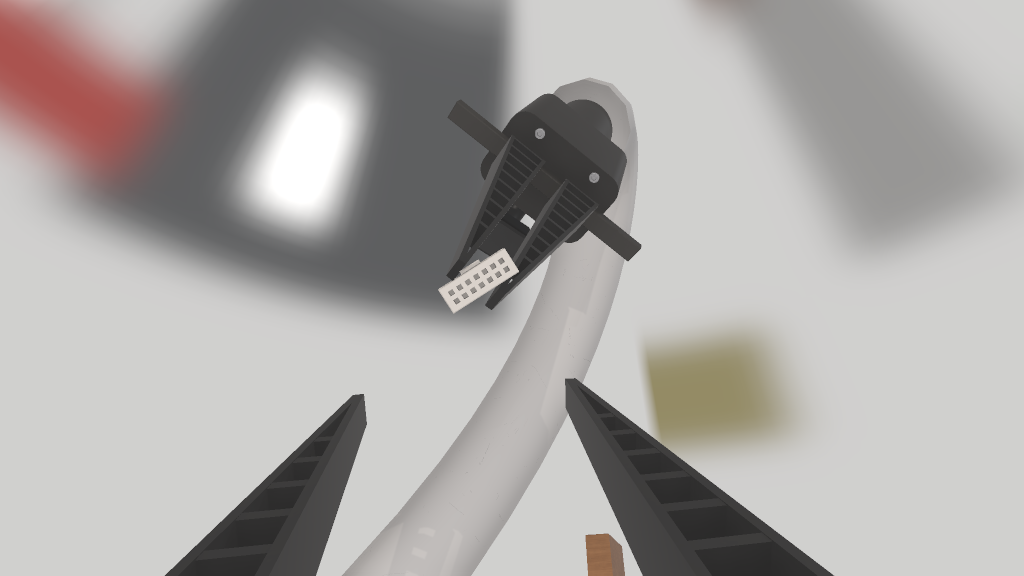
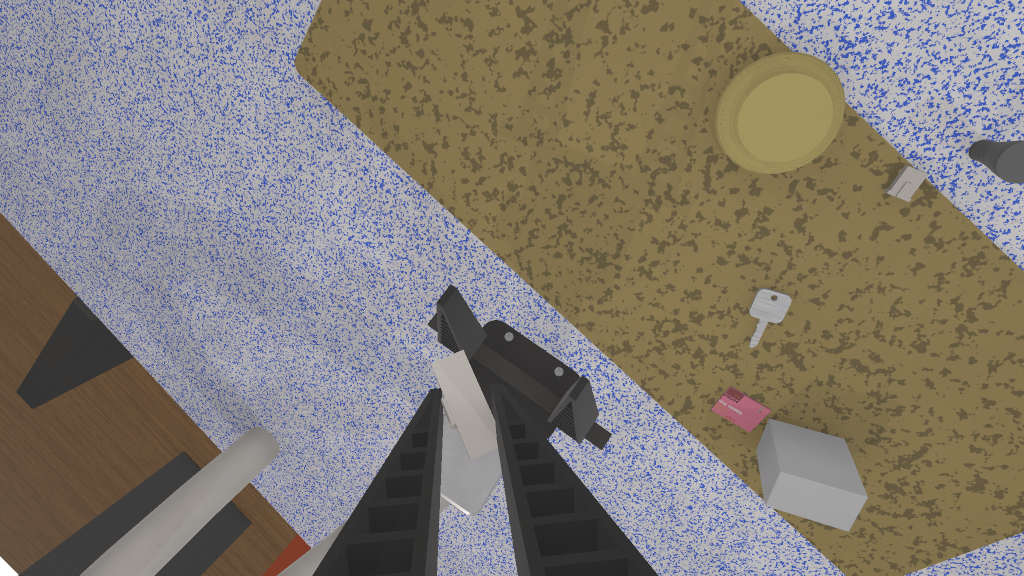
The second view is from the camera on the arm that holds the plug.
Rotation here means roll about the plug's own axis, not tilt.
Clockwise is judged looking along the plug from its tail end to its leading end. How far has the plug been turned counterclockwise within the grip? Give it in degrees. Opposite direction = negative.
19.9
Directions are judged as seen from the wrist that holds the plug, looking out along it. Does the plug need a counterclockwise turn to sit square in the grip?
No
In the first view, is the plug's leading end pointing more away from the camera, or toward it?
Toward
